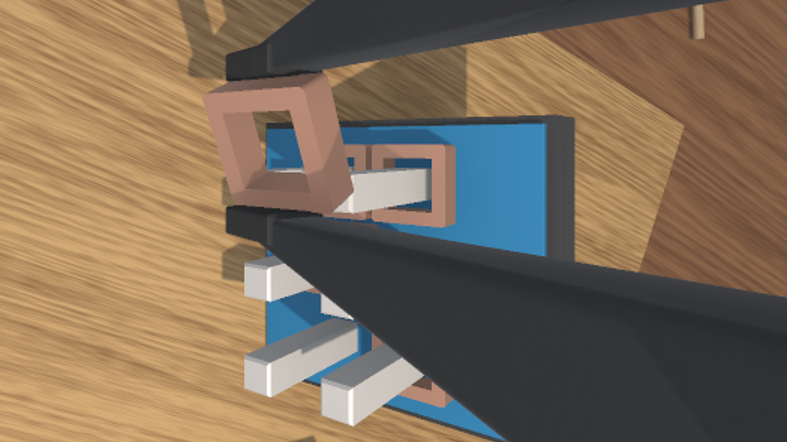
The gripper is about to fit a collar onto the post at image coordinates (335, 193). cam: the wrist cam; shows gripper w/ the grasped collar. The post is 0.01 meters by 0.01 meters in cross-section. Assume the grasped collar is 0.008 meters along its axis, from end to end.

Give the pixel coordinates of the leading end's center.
[289, 135]
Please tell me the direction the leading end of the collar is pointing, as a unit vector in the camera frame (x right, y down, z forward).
[0.57, -0.39, 0.72]
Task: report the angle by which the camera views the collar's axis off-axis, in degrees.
42.4°
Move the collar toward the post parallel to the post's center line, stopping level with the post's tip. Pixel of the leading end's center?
[373, 137]
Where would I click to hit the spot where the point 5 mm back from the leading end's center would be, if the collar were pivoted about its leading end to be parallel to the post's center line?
[274, 135]
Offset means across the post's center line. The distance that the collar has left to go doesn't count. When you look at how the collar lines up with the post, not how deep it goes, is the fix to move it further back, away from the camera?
Yes
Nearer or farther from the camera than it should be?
nearer
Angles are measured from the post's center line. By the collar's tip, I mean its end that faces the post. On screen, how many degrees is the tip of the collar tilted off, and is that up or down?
23.1°, up
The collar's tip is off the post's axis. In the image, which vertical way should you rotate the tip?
Down
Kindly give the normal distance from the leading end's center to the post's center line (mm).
18.5 mm
